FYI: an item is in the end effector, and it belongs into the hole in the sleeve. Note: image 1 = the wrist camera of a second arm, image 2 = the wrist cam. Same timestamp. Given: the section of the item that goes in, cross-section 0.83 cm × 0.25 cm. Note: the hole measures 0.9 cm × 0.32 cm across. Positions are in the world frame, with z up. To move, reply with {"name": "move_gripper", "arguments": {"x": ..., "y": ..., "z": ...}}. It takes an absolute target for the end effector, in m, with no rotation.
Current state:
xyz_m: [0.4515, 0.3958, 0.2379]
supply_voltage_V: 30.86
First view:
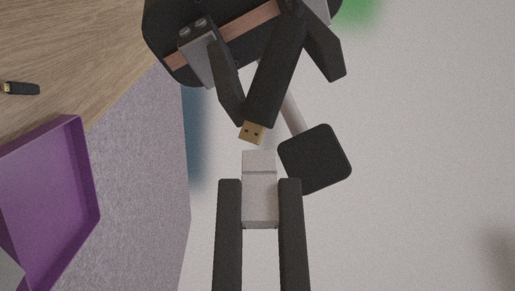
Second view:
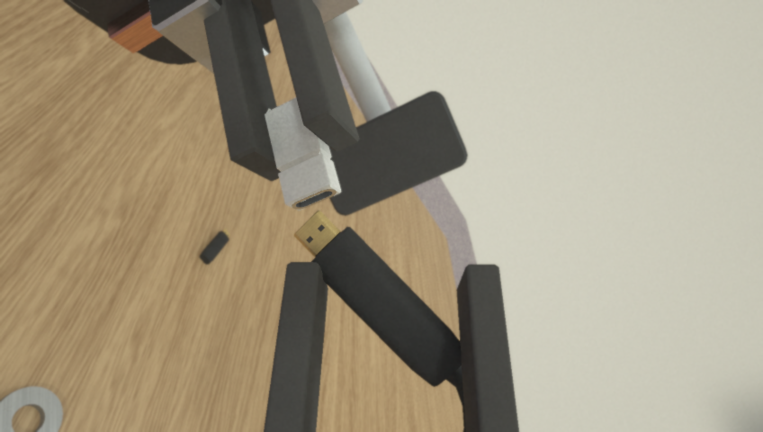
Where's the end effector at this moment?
[0.4515, 0.3958, 0.2379]
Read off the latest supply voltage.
30.86 V
